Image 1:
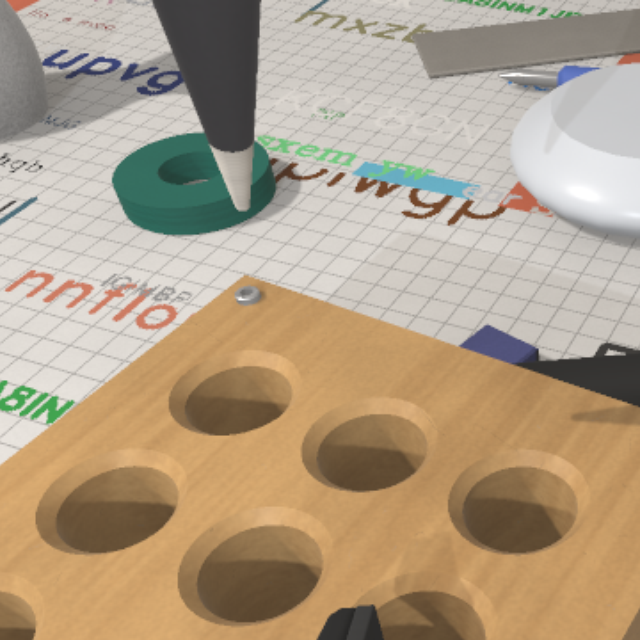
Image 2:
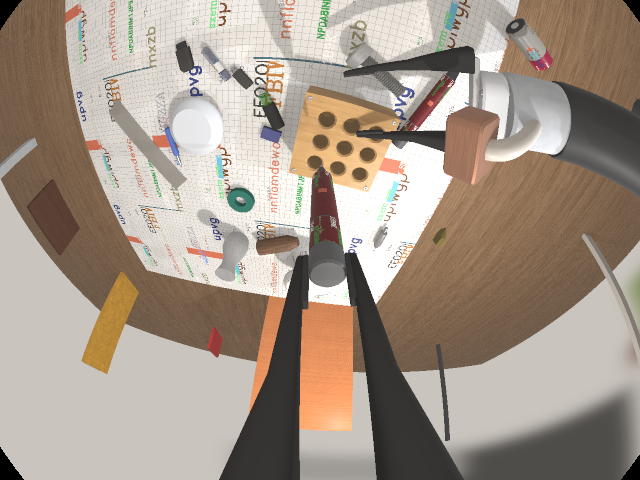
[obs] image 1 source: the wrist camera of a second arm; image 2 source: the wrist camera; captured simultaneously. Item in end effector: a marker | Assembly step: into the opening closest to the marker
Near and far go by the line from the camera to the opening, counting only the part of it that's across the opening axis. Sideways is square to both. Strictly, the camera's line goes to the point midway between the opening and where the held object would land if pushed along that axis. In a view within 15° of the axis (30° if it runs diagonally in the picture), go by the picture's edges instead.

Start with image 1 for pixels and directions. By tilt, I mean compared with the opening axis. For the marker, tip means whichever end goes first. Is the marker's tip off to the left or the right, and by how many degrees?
The left, 7°

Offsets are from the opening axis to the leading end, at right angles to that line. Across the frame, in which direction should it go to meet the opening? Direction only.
right

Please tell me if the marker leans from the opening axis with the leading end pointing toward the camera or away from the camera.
Away
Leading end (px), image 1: (242, 206)
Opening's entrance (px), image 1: (370, 442)
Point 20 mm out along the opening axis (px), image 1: (343, 340)
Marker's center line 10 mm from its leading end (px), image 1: (229, 131)
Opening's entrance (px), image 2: (320, 142)
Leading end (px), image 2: (321, 165)
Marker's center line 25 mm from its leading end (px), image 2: (321, 174)
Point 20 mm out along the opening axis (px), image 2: (318, 150)
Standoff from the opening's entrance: 41.7 mm
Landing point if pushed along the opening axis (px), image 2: (323, 147)
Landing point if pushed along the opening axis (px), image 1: (322, 452)
